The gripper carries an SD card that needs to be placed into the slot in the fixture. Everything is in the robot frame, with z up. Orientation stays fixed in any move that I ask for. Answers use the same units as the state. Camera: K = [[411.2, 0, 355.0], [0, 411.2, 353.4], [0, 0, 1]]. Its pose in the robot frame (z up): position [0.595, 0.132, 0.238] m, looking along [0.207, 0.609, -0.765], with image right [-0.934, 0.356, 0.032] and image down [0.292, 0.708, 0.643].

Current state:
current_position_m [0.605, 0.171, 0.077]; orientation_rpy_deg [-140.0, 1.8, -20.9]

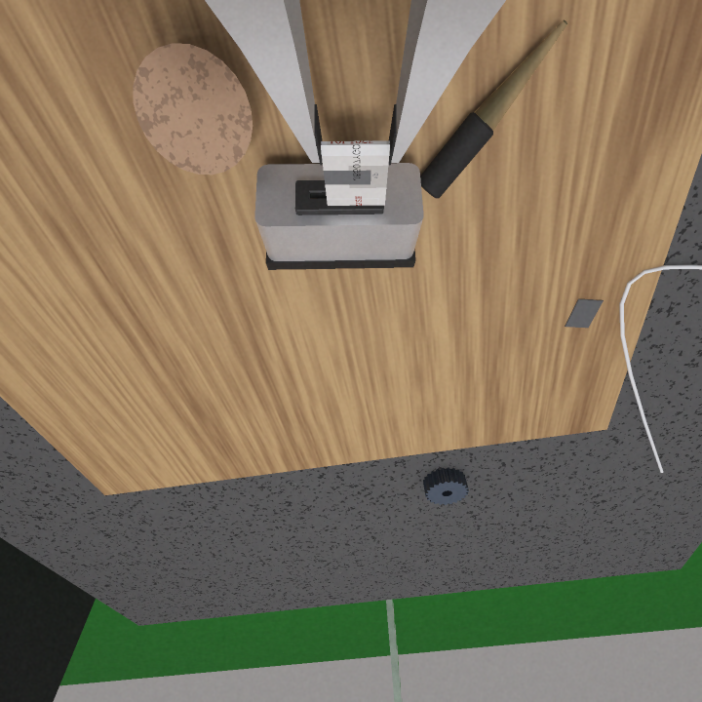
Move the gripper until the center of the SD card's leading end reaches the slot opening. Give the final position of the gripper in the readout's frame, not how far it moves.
[0.611, 0.166, 0.072]
